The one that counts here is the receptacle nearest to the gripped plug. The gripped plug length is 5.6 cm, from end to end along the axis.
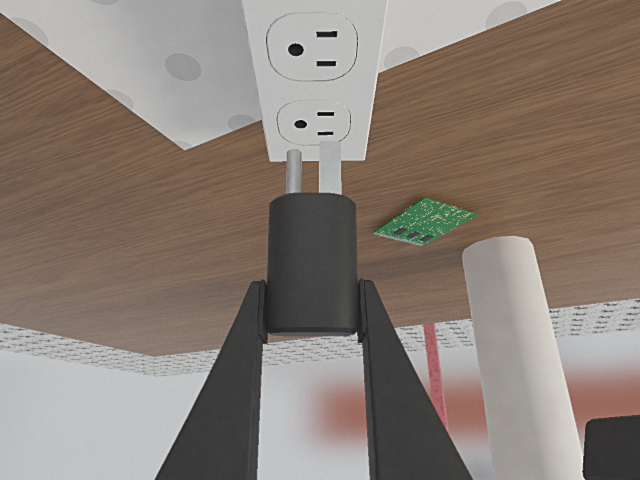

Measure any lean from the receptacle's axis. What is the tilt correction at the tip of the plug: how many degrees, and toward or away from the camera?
10° away from the camera

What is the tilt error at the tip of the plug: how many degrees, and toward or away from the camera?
10° toward the camera

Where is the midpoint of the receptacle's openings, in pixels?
(312, 49)

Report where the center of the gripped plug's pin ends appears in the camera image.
(313, 151)

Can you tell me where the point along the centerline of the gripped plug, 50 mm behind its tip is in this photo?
(312, 311)

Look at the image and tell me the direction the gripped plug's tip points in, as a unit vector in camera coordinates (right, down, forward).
[0.00, -0.96, 0.26]

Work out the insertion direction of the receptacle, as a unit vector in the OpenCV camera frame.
[-0.01, -0.90, 0.43]

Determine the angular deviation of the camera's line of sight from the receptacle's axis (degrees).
41°

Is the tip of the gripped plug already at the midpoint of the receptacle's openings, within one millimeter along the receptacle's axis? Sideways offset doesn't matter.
No

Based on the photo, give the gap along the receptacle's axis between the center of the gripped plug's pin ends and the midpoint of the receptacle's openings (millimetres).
44.7 mm

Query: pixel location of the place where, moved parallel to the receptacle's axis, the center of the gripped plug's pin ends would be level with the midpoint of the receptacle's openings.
(312, 50)

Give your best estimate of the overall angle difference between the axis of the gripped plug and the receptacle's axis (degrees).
10°

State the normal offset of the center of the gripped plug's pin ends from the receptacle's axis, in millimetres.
0.1 mm
